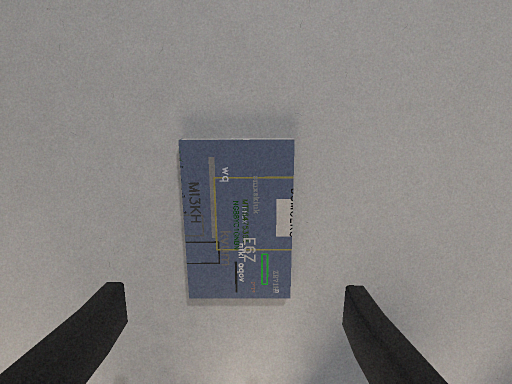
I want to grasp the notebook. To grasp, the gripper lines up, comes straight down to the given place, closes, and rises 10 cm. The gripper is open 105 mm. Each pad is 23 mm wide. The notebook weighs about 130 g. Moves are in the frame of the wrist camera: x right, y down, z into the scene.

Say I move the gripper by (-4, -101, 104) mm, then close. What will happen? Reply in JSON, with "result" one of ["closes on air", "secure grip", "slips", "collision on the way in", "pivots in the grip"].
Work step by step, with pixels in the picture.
Open fingertips: (174, 133) and (303, 134)
Their height above the table: 3 mm
Way in: clear.
The fingers overlap it by 9 mm from their tips.
Width at the pads: 91 mm
Once gripped, the pads press on it head-on.
Weight: about 130 g
Center of mass: (238, 222), 69 mm horizontally from the middle of where it's gripped
The pads can hold that.
Answer: {"result": "secure grip"}

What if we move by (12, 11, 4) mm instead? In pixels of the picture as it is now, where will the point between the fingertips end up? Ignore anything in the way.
(260, 323)

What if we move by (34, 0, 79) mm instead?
(288, 266)

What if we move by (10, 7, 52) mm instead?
(256, 287)
